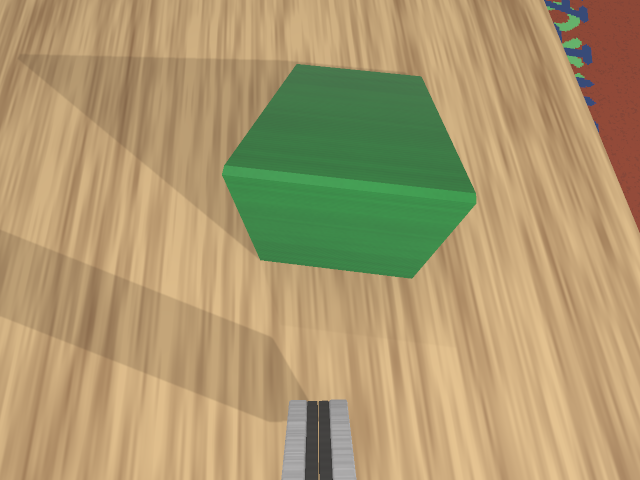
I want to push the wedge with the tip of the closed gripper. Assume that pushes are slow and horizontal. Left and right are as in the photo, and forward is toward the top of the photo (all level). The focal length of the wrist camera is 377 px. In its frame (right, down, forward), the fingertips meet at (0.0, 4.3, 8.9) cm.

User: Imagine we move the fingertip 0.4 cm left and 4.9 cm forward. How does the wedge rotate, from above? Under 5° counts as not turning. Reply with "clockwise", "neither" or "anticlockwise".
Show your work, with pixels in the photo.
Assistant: The push goes from (318, 422) to (305, 231).
In the photo, it goes mostly up.
The center of mass is at (348, 162). Projected to the push's height, it's at (346, 179).
The push's line passes left of the center of mass.
Pushing up, left of the center of mass, turns it clockwise.
Answer: clockwise

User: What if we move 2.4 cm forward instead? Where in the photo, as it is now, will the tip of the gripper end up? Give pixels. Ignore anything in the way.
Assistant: (318, 319)

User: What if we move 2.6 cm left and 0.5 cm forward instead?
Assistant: (211, 398)
